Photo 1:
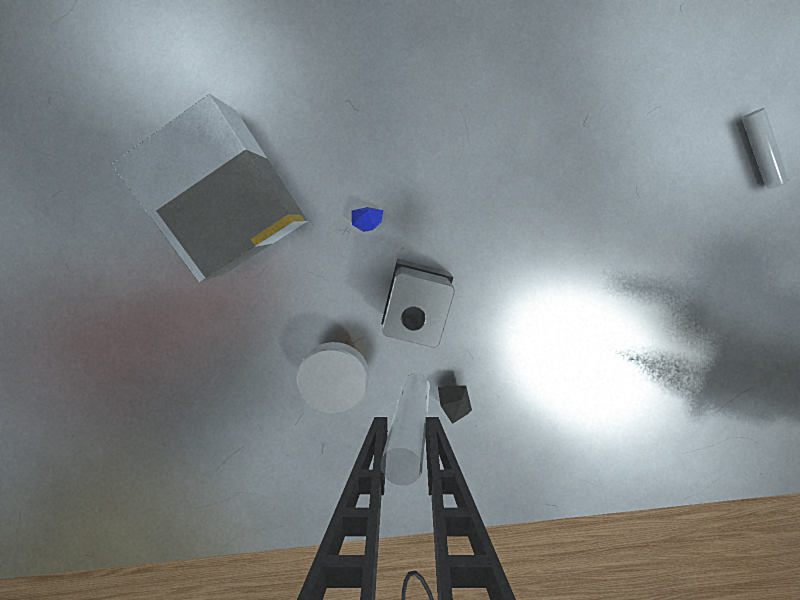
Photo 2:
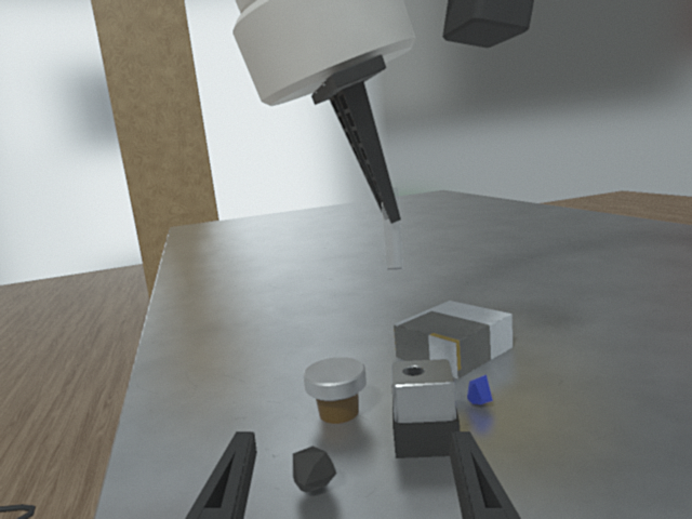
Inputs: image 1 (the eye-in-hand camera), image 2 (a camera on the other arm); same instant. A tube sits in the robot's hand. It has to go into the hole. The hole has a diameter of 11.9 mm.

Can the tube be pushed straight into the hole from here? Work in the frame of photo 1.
No. Swing the tube's tail end 6° to the right and 3° further from the camera, pivoting on its leading end. Shift the tube 5.8 mm nearer to the camera. Then push it straight in.
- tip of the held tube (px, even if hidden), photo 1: [416, 385]
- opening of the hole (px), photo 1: [413, 318]
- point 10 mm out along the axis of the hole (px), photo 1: [413, 324]
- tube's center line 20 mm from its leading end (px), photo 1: [410, 415]
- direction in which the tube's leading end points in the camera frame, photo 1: [0.10, -0.18, 0.98]
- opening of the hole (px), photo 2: [413, 370]
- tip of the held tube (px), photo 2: [394, 268]
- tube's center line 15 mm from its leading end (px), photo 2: [393, 240]
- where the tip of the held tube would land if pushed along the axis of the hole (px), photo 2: [403, 372]
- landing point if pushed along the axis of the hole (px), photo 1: [413, 330]

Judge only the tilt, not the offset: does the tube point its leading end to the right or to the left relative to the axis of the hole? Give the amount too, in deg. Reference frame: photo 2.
1° left
